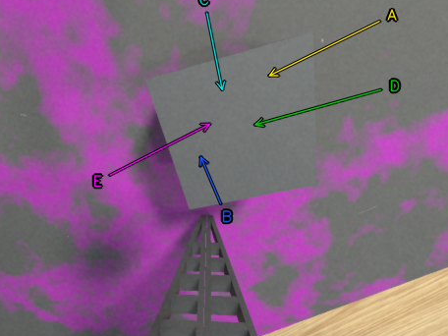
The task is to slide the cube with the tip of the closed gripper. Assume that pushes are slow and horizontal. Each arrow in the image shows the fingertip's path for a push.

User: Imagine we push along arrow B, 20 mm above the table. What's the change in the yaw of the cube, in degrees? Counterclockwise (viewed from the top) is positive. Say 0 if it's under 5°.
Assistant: -19

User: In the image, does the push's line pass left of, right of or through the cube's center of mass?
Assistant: Left of it

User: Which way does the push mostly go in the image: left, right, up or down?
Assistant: up

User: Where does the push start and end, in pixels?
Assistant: From [220, 203] to [200, 157]
